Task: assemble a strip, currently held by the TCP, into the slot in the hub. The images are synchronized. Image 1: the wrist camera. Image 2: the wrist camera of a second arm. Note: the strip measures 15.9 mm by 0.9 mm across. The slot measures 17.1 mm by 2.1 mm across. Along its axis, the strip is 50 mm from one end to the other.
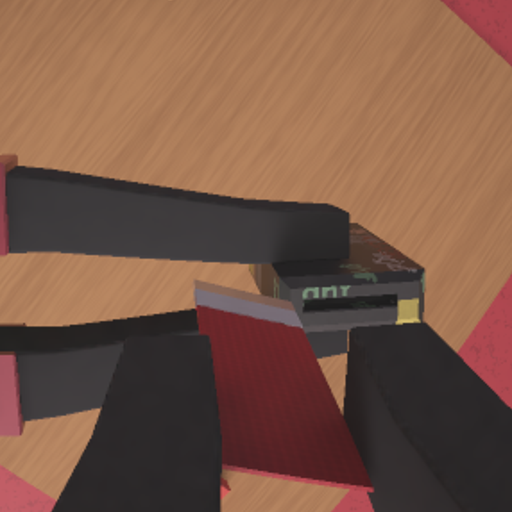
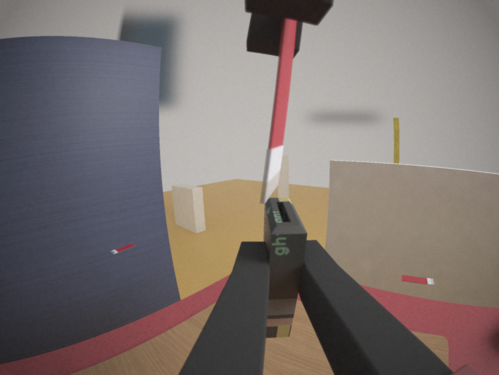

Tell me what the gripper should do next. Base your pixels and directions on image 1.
Tilt the strip's back end 6.4° toward the top of the picture, pivoting on its tip. Turn it 16.6° anticlockwise, as seen from its back end. Shift the strip 21 mm to the right and 6 mm toward the bottom of the picture. Then guide it straight in.

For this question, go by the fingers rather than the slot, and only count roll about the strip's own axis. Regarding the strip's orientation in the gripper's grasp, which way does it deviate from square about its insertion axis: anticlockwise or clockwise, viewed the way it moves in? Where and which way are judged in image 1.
Clockwise
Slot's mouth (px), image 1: (351, 303)
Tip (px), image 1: (242, 293)
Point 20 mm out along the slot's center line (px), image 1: (382, 337)
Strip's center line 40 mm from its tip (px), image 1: (283, 428)
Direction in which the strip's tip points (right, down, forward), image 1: [-0.01, -0.16, 0.99]
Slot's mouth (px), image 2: (282, 210)
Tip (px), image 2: (270, 192)
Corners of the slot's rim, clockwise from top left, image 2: (276, 201), (282, 201), (290, 221), (283, 221)
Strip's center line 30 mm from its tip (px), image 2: (287, 55)
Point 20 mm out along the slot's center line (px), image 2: (285, 149)
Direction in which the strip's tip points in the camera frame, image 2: [-0.11, 0.96, 0.27]
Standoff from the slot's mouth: 13 mm
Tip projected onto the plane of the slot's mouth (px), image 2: (268, 244)
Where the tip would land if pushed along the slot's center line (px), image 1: (234, 273)

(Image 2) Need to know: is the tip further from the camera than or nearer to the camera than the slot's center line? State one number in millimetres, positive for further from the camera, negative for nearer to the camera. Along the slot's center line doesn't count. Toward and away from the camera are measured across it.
-21
